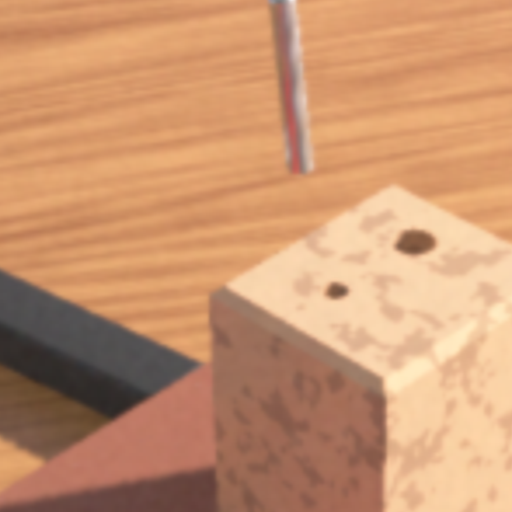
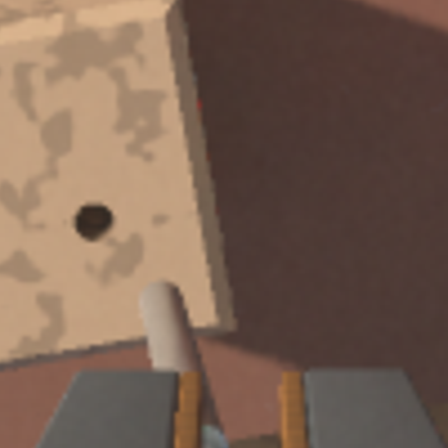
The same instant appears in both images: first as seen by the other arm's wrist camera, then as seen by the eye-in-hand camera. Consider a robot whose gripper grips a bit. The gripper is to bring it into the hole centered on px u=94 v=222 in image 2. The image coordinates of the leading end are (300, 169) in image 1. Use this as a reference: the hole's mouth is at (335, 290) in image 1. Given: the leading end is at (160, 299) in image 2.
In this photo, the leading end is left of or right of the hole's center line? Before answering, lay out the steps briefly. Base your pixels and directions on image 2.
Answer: Leading end at (160, 299), hole at (94, 222)
Gap along the axis ≈ 20.5 mm
Pushed straight in, it lands at (158, 216)
Its miss has a component of 63.8 px right
Scale that way ≈ 12.06 px/mm
Offset = 63.8 / 12.06 = 5.3 mm
Answer: right
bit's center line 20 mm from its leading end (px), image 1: (284, 27)
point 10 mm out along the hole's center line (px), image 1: (334, 224)
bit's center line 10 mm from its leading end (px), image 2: (175, 353)
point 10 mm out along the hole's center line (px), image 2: (90, 260)
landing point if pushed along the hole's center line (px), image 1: (302, 308)
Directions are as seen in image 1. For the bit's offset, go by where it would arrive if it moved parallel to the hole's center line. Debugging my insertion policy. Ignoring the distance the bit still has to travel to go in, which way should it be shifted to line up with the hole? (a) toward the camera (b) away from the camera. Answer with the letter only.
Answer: b
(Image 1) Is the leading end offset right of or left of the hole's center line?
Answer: left
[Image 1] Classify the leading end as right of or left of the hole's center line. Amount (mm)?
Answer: left, 4.0 mm
